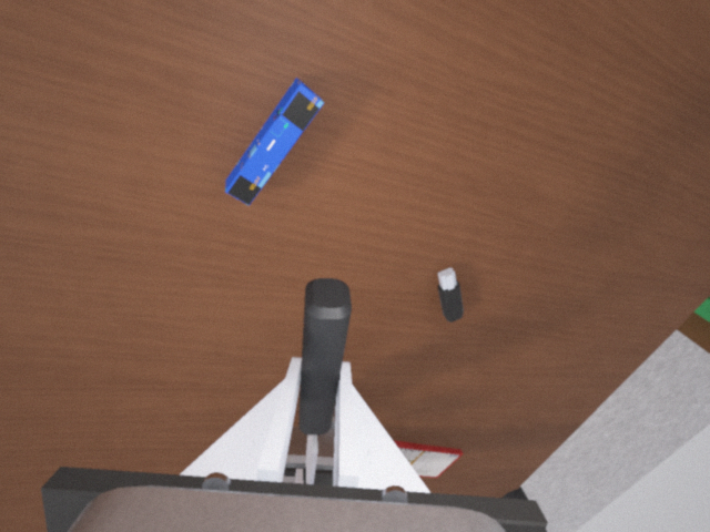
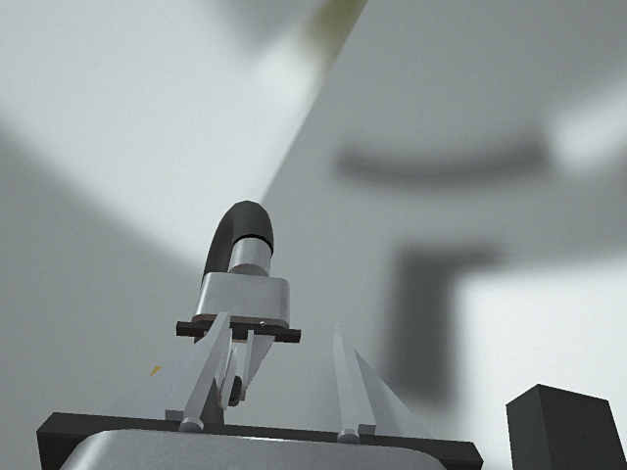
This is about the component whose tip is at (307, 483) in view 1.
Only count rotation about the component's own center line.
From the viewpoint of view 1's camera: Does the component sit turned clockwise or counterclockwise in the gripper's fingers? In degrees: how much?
7° counterclockwise

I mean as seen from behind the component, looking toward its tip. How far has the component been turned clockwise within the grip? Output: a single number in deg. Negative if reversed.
-7

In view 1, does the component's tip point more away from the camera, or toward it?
away

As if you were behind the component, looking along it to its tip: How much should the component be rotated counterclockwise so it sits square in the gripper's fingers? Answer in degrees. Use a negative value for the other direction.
-7
